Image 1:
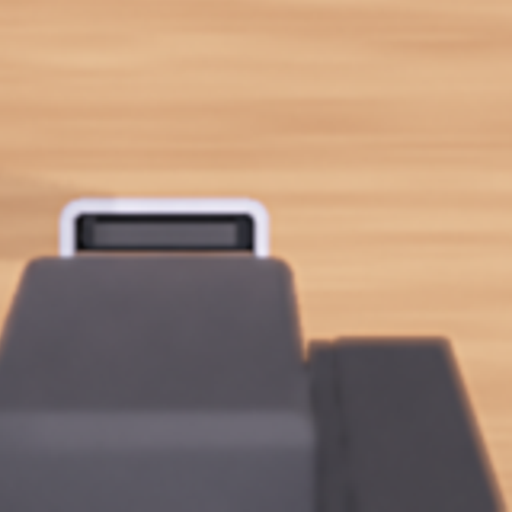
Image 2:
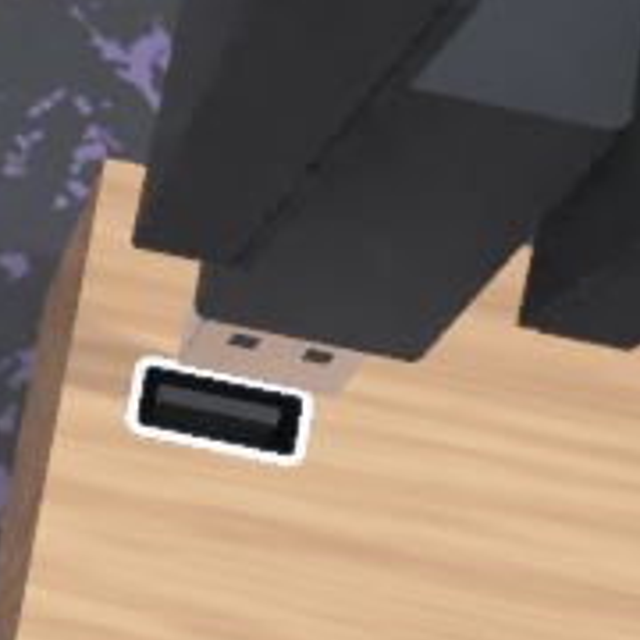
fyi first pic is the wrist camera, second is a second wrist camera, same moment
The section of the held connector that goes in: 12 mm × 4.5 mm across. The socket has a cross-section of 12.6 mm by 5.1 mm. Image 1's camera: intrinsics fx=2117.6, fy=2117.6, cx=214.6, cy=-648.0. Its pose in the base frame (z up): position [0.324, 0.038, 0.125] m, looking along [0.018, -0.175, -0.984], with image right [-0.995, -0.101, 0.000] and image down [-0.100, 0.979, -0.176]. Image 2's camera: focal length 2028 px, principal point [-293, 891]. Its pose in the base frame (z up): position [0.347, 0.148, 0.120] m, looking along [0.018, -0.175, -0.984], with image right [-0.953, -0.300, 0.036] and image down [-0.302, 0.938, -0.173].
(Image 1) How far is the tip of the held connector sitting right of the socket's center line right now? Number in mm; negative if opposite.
+0.1

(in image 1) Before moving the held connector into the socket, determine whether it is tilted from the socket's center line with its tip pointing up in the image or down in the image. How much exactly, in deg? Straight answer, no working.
0°

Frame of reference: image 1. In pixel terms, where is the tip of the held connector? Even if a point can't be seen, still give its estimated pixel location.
[162, 291]

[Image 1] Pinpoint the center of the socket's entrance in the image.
[164, 251]

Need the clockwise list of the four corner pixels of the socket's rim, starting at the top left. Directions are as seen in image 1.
[72, 211], [256, 211], [257, 291], [71, 291]

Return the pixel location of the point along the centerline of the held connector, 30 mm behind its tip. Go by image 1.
[148, 449]

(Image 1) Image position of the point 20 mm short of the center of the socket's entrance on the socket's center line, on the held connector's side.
[156, 333]

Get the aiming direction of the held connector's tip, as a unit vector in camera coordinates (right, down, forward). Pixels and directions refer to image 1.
[0.00, 0.18, 0.98]

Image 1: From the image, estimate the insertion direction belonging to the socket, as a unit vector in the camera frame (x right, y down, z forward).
[0.00, 0.18, 0.98]

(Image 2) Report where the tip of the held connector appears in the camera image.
[261, 354]

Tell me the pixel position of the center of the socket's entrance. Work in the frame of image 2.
[219, 410]

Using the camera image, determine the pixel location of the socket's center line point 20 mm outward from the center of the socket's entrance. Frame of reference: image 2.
[303, 291]

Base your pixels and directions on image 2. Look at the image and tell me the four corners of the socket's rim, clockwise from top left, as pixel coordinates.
[145, 363], [304, 397], [294, 458], [134, 424]

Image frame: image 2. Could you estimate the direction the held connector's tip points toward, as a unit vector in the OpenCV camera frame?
[-0.04, 0.17, 0.98]

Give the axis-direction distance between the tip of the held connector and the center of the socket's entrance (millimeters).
10.2 mm

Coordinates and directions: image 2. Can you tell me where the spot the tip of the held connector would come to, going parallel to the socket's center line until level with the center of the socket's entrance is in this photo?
[221, 411]

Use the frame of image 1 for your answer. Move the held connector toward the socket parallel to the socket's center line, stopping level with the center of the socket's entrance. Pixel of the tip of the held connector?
[166, 252]
